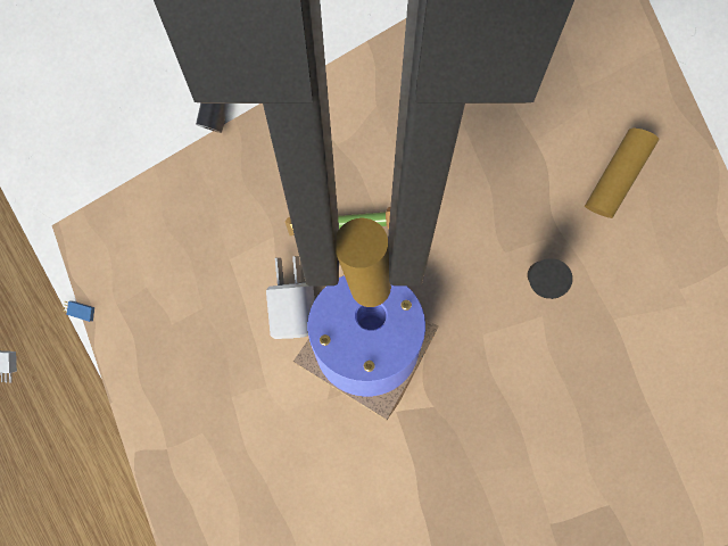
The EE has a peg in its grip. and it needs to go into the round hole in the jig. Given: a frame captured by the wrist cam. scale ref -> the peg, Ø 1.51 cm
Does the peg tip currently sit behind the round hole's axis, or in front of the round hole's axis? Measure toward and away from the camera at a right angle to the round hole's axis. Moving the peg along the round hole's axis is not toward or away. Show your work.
Leading end at [370, 287], round hole at [371, 315]
Gap along the axis ≈ 71.2 mm
Pushed straight in, it lands at [371, 347]
Its miss has a component of 31.9 px toward the viewer
Scale that way ≈ 1.81 px/mm
Offset = 31.9 / 1.81 = 17.6 mm
Answer: In front

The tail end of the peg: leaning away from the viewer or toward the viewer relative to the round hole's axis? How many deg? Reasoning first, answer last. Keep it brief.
If it were straight, the peg would be seen about 26° from end-on
It's seen about 17° from end-on
Its tail end leans 26 - 17 = 9° toward the viewer, so its leading end points away from the viewer
Answer: Toward, 9°

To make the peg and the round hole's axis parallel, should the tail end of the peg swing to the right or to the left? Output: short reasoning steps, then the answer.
Leading end at [370, 287]
30 mm back along its center line: [364, 259]
If it were straight, that would be at [370, 245]
The difference has a component of 5.9 px to the left
At about 3.23 px/mm, that's 5.9 / 3.23 = 1.8 mm
Its tail end leans asin(1.8 / 30) = 3° that way, so its leading end points to the right
Answer: Right
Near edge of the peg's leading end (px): [371, 307]
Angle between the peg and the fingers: 12°
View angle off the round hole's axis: 22°
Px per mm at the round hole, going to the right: 1.9
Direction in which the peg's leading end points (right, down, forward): [0.08, 0.32, 0.94]
